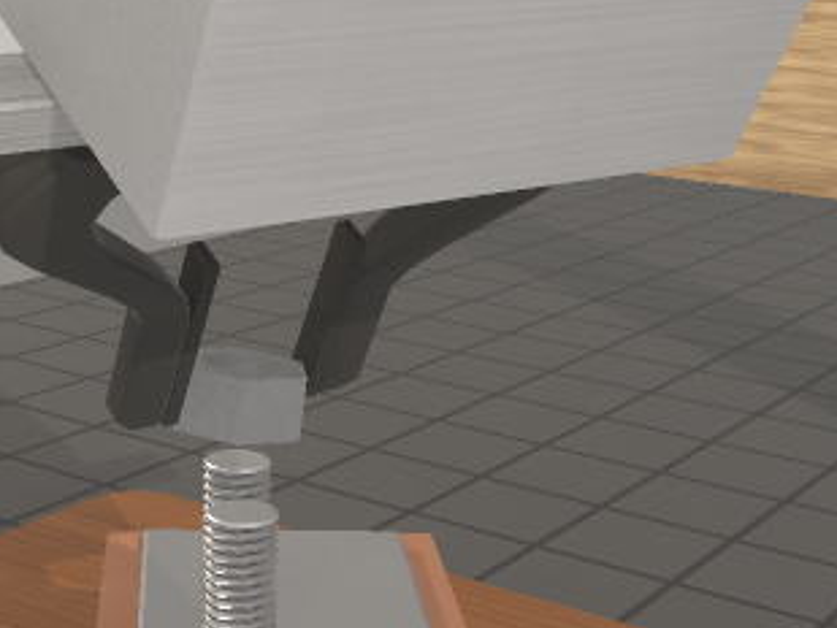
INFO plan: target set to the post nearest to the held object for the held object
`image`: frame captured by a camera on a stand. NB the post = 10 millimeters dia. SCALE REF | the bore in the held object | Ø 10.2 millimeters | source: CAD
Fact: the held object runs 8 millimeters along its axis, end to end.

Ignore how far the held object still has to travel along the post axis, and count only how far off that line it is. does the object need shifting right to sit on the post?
yes
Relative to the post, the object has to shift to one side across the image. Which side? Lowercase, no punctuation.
right
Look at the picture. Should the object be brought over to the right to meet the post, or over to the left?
right
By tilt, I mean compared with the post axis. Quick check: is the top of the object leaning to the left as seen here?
No.
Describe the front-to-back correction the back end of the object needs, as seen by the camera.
Leaning toward the camera
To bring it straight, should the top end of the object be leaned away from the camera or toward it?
Lean it 3 degrees toward the camera.
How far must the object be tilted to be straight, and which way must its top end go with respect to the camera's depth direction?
3 degrees, top end toward the camera
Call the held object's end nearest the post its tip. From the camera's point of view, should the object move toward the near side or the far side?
Toward the far side.
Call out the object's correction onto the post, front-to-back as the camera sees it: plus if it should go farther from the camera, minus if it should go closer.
+1.6 mm
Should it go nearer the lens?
No
